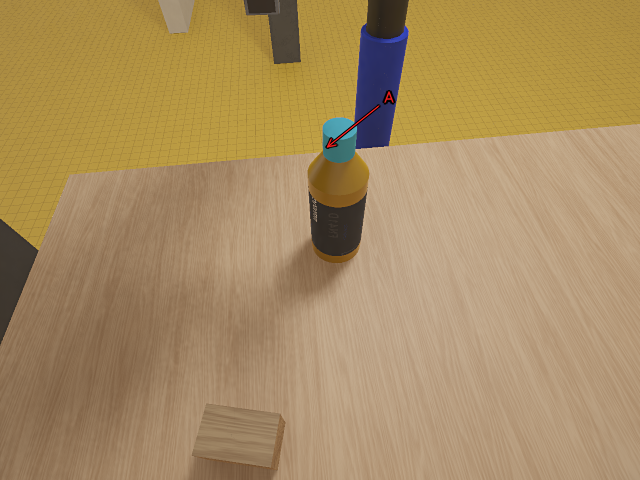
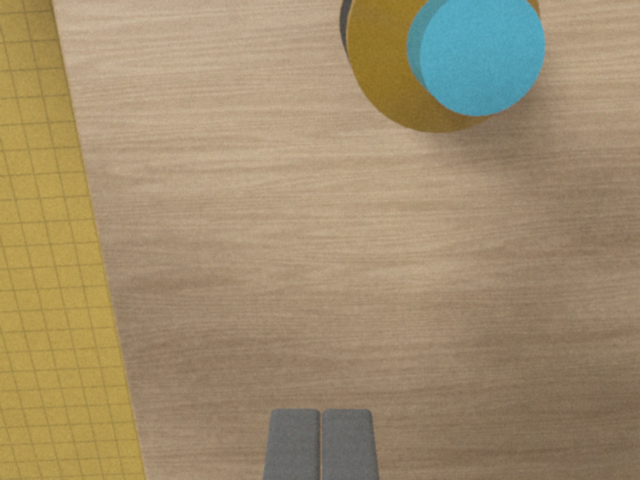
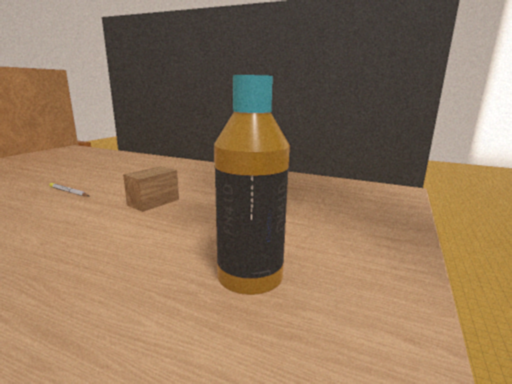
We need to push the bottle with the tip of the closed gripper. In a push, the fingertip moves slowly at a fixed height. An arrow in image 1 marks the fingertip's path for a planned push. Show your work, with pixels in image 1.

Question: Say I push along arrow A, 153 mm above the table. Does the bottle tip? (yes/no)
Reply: Center of mass: (337, 204)
Path: (378, 105) to (327, 146)
The push is 153 mm up, and the edge of the base is 28 mm past the center of mass.
Tipping takes table friction over about 0.2, and most tables have more.
Answer: yes
